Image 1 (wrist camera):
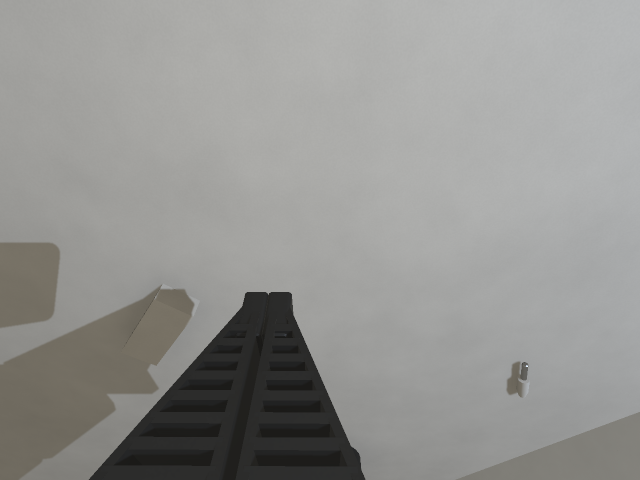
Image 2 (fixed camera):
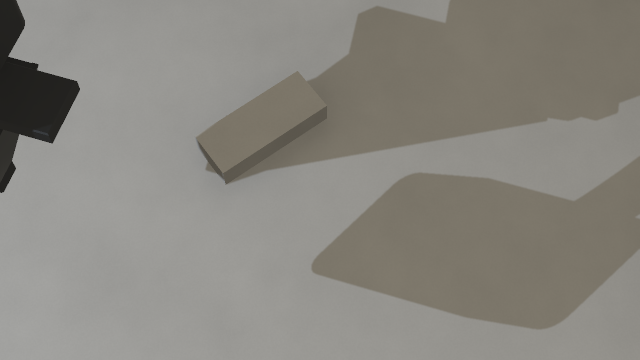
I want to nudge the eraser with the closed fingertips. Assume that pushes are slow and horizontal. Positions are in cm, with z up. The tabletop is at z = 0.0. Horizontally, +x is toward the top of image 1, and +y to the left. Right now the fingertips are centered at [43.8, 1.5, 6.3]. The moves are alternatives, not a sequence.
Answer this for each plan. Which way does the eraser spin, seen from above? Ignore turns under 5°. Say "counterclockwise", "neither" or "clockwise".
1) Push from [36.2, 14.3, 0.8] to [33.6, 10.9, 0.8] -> counterclockwise
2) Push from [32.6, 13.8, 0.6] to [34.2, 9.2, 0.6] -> counterclockwise
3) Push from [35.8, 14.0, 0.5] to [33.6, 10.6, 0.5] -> counterclockwise
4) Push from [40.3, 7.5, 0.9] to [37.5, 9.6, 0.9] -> counterclockwise
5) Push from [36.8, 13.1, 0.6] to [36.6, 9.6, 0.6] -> clockwise
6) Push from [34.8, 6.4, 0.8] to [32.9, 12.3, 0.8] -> clockwise
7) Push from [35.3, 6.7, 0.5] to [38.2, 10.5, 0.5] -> counterclockwise
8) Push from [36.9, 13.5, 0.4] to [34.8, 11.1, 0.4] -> counterclockwise
